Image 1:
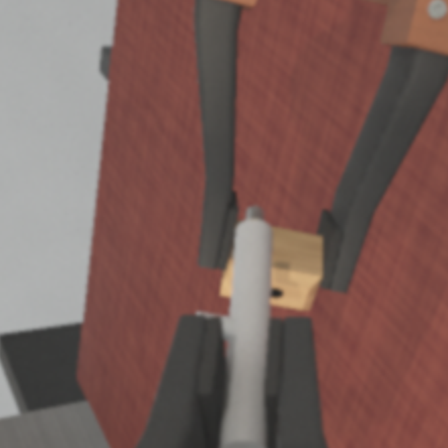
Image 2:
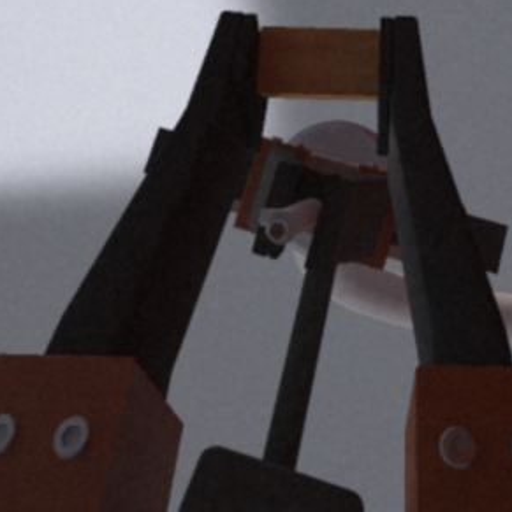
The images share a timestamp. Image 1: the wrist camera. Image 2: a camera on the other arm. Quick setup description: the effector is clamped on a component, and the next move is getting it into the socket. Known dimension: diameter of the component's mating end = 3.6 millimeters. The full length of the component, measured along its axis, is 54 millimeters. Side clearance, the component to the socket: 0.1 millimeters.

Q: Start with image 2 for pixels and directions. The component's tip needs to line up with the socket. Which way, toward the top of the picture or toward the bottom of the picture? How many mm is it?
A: up, 31.8 mm
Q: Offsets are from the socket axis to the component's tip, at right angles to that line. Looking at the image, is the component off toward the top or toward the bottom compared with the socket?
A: It's off toward the bottom of the image.
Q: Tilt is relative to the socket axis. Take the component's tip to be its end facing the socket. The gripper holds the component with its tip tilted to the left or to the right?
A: The tip is tilted to the left.
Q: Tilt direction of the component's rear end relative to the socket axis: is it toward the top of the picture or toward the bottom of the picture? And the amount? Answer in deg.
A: down, 1 deg
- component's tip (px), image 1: (255, 212)
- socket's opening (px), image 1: (275, 293)
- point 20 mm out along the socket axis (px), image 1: (271, 361)
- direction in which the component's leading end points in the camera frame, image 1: [-0.04, -0.71, 0.70]
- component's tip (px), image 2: (276, 230)
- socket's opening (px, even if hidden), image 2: (332, 72)
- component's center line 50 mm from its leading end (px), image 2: (309, 212)
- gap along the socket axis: 9.3 mm
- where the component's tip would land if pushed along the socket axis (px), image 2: (270, 235)
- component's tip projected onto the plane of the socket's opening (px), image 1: (258, 182)
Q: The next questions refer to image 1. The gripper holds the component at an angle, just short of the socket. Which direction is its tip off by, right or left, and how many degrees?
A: Left, 2 degrees
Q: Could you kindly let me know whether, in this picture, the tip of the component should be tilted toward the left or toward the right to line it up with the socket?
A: The tip should be tilted toward the right.
